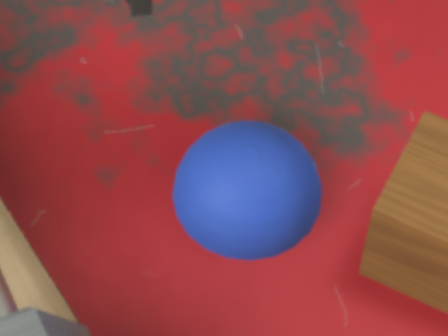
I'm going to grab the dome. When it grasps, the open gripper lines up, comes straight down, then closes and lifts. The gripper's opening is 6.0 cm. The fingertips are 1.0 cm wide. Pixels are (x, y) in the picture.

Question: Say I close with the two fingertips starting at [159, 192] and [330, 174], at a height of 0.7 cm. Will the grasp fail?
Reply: No
